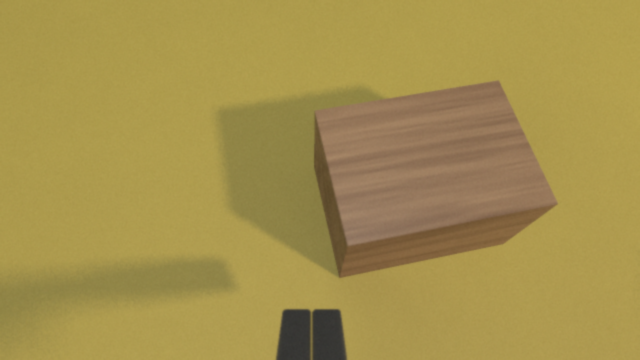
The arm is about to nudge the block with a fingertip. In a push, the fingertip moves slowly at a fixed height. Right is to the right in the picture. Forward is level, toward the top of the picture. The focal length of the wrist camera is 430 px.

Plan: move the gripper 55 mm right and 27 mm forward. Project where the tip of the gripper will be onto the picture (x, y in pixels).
[523, 217]

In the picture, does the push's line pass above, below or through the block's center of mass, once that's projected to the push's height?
Below it

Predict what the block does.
It slides, and turns counterclockwise by about 5° (seen from above).
